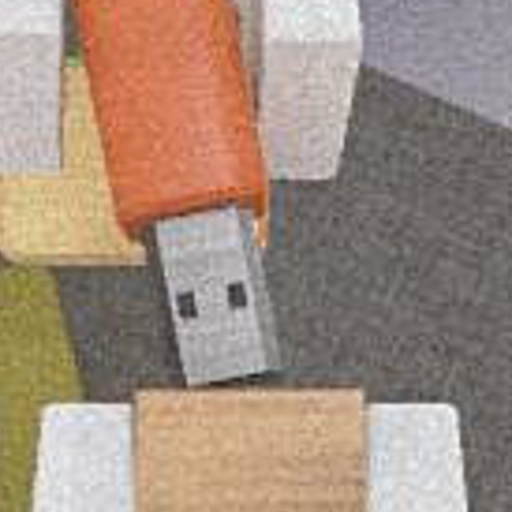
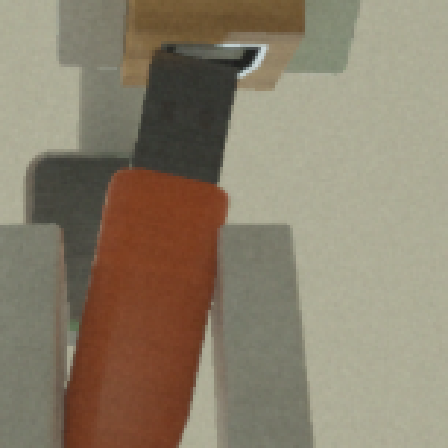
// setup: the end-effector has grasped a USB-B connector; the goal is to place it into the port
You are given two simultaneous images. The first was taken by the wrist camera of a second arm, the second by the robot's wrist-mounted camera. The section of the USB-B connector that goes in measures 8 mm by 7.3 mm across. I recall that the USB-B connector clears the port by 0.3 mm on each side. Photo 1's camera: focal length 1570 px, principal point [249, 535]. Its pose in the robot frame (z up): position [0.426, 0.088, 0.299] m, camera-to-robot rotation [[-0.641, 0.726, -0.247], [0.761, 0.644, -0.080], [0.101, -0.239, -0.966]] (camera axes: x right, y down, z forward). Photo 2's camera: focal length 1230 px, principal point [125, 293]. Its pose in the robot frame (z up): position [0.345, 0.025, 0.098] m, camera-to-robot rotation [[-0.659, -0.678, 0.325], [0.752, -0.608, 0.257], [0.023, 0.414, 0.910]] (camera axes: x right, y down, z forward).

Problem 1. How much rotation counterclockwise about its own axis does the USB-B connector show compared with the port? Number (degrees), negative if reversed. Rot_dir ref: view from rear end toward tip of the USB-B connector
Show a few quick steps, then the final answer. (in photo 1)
Across its tip, its midline runs from [173, 397] to [284, 375]
Matched to the port, that would run from [173, 397] to [284, 375]
So it's rolled about 0°
Answer: 0

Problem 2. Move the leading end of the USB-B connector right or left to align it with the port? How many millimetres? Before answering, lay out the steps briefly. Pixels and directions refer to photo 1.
Tip at [228, 386], port at [249, 399]
Gap along the axis ≈ 0.9 mm
Pushed straight in, it lands at [228, 399]
Its miss has a component of 20.9 px left
Scale that way ≈ 14.1 px/mm
Offset = 20.9 / 14.1 = 1.5 mm
Answer: 1.5 mm right

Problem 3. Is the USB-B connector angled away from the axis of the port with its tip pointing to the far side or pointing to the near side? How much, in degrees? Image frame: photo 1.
0°

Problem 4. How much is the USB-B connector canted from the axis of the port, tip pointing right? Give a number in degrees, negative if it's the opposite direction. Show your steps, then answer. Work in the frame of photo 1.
Tip at [228, 386]
20 mm back along its center line: [173, 109]
If it were straight, that would be at [228, 104]
The difference has a component of 55.2 px left
At about 14.12 px/mm, that's 55.2 / 14.12 = 3.9 mm
Its rear end leans asin(3.9 / 20) = 11° that way, so its tip points right
Answer: 11

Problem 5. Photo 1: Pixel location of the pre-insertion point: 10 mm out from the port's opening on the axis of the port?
[249, 258]

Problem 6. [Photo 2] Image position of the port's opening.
[208, 61]

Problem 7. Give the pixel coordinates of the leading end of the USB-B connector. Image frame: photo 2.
[192, 70]

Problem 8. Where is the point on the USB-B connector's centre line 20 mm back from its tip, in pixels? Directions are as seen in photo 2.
[151, 275]

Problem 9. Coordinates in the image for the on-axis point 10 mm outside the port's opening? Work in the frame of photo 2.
[209, 164]

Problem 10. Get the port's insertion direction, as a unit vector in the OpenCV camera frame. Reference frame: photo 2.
[0.00, -0.98, 0.18]

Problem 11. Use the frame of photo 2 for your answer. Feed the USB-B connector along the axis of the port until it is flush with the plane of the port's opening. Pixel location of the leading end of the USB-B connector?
[192, 61]
